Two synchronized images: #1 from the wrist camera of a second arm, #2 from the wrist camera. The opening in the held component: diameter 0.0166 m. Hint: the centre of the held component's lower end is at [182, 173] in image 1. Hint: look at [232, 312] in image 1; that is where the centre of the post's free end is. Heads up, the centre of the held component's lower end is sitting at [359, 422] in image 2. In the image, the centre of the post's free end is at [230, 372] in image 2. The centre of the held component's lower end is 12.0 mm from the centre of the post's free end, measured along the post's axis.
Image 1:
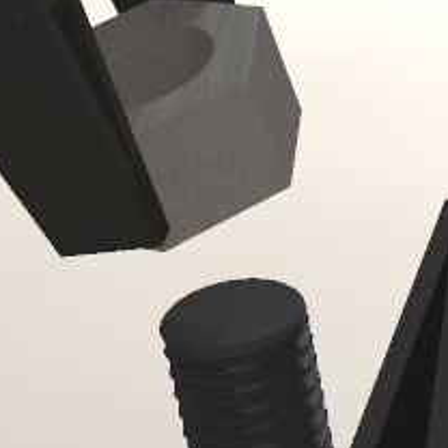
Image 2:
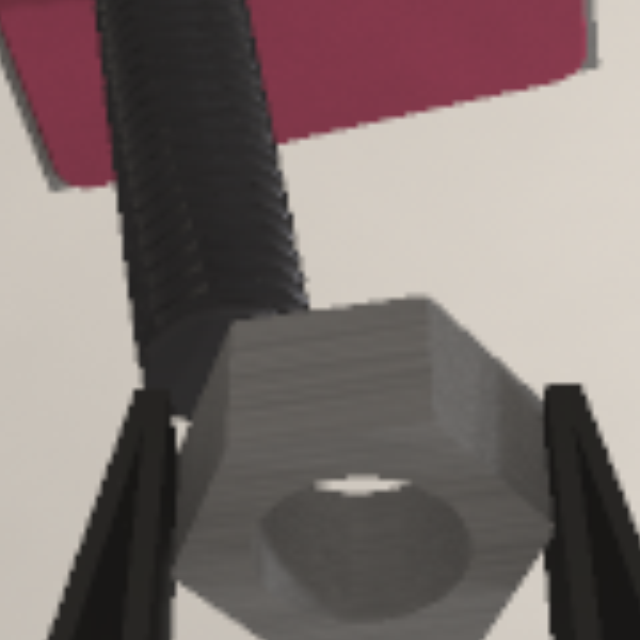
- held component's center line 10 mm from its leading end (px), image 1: [148, 95]
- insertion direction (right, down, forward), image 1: [0.06, 0.86, 0.50]
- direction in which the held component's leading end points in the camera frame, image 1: [0.18, 0.77, 0.61]
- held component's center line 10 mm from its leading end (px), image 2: [360, 516]
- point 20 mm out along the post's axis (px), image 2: [262, 563]
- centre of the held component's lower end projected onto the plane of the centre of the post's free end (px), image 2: [334, 310]
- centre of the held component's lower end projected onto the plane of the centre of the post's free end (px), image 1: [203, 270]
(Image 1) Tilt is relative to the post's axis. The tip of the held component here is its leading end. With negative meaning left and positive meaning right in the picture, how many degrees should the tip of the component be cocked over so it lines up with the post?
-9°
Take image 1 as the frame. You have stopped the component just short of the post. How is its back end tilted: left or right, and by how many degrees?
Left, 9°
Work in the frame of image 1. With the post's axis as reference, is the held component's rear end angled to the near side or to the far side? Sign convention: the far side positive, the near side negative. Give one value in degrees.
-6
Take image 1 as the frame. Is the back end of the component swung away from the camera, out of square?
No
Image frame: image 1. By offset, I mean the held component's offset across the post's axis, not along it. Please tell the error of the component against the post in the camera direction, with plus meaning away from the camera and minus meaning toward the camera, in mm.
+10.9 mm
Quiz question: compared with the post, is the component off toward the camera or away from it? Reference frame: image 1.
Away from it
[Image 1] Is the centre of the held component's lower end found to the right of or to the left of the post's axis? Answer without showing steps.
left
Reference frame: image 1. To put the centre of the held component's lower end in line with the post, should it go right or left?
right
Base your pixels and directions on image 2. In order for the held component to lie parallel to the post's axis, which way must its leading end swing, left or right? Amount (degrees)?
8 deg left
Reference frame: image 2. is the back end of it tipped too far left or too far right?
left
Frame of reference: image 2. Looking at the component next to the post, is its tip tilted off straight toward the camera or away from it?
Its tip is tilted off away from the camera.
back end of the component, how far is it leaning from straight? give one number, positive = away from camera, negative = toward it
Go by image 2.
-7°
